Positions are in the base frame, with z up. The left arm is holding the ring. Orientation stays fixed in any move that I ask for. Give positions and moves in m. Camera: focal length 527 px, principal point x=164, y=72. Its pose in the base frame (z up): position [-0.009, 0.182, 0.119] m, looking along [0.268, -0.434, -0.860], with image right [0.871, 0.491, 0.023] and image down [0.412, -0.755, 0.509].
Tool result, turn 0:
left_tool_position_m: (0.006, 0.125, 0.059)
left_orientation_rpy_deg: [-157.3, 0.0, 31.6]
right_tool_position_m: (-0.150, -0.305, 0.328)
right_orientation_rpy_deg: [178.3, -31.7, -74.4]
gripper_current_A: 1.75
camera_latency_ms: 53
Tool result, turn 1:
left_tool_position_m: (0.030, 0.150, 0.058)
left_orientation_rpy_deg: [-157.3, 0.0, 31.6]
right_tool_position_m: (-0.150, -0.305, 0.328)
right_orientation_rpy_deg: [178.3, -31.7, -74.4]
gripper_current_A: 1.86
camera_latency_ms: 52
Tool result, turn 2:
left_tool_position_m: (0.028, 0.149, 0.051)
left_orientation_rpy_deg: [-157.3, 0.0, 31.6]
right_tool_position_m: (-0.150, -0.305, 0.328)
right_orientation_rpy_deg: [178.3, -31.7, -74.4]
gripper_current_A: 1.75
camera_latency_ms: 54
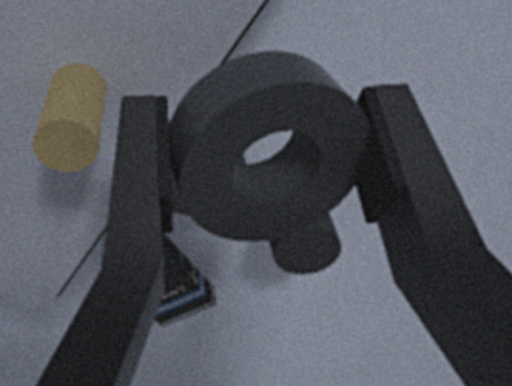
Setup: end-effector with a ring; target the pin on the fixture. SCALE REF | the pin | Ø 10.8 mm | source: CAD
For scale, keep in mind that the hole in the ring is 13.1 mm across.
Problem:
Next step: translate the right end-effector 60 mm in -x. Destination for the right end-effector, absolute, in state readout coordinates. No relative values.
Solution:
(-0.210, -0.305, 0.328)
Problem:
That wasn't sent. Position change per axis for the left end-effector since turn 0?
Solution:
(0.022, 0.024, -0.008)
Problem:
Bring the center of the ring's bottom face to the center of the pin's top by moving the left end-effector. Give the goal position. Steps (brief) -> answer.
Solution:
Now at (0.028, 0.149, 0.051)
Move by (-0.024, -0.019, -0.003)
x: 0.028 - 0.024 = 0.004
y: 0.149 - 0.019 = 0.130
z: 0.051 - 0.003 = 0.048
Answer: (0.004, 0.130, 0.048)
